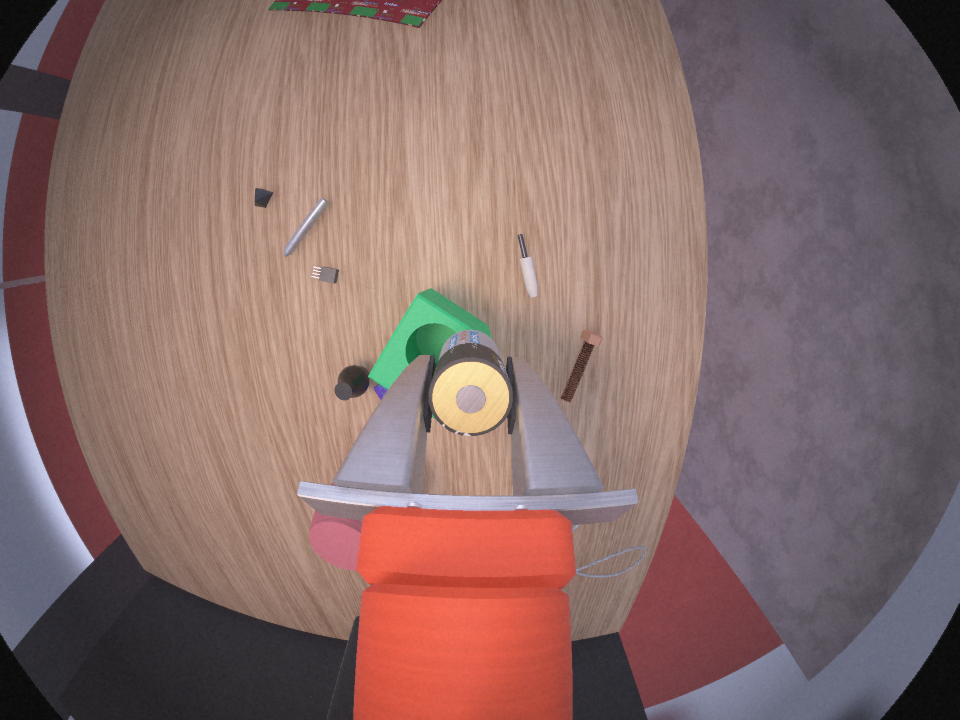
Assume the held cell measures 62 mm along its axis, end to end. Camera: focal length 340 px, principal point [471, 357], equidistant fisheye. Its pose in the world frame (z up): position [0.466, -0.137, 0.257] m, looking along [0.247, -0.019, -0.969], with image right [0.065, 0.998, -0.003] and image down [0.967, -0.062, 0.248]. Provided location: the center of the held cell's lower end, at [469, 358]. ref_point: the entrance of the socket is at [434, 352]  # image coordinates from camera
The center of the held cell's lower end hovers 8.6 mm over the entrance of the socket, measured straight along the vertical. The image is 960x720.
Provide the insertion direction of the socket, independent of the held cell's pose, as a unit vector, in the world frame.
[0.00, 0.00, -1.00]

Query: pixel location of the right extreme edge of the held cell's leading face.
[499, 358]

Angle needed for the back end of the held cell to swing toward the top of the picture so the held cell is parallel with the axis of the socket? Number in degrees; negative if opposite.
0

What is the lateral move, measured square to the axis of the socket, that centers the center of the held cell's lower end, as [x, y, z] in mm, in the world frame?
[-2.8, -20.5, 0.0]

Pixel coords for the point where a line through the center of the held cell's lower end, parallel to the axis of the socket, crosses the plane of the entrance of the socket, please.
[469, 355]

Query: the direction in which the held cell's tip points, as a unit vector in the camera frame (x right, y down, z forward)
[-0.01, -0.25, 0.97]

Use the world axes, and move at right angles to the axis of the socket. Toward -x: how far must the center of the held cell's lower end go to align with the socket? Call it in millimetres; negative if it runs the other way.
3

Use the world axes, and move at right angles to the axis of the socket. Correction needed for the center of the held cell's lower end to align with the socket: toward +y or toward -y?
-y

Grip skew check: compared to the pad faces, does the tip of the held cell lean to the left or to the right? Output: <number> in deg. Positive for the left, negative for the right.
1

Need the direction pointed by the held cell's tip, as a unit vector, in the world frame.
[0.00, -0.02, -1.00]

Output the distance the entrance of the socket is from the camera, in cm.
19.9 cm

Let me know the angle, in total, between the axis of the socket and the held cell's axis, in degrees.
1°
